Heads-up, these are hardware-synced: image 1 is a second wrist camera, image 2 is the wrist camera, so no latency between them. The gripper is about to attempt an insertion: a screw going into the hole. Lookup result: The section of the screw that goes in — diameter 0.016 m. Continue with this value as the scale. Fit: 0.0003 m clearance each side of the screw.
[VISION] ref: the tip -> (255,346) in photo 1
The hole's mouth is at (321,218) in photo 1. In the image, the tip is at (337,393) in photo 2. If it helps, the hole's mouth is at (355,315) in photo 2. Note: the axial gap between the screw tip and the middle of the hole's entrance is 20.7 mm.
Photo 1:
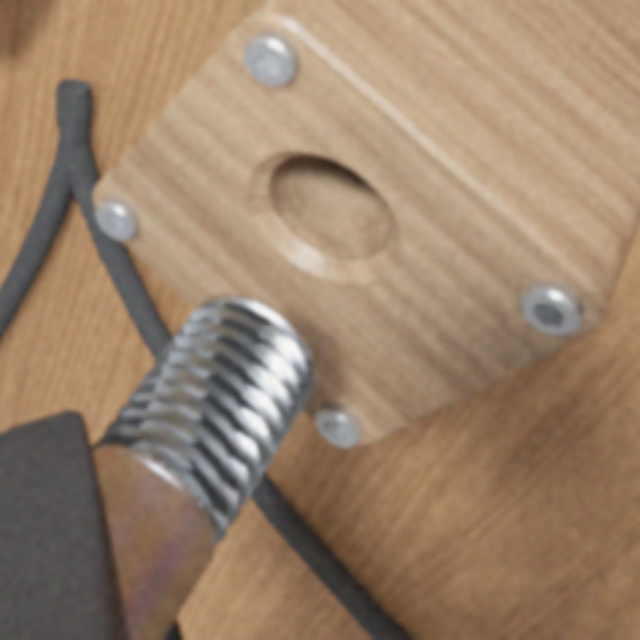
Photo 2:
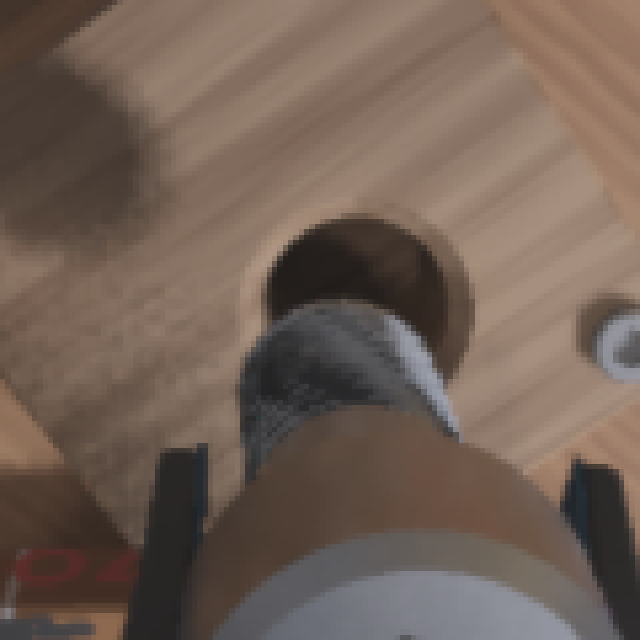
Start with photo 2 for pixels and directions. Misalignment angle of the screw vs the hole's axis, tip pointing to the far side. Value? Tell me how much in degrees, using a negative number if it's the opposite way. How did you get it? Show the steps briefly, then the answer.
If it were straight, the screw would be seen about 18° from end-on
It's seen about 20° from end-on
Its back end leans 20 - 18 = 2° to the far side, so its tip points to the near side
=> -2

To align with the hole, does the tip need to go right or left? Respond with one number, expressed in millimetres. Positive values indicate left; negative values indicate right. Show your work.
Tip at (337,393), hole at (355,315)
Gap along the axis ≈ 20.7 mm
Pushed straight in, it lands at (330,319)
Its miss has a component of 25.1 px left
Scale that way ≈ 11.55 px/mm
Offset = 25.1 / 11.55 = 2.2 mm
=> -2.2
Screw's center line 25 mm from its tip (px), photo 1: (142,513)
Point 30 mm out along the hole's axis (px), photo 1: (206,390)
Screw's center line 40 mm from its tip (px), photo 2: (384,614)
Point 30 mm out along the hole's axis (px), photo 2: (370,427)
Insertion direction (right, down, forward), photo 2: [0.00, -0.39, 0.92]
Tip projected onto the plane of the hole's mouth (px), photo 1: (329,232)

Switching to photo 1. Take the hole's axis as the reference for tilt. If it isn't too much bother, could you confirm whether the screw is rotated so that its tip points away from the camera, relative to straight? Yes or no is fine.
Yes
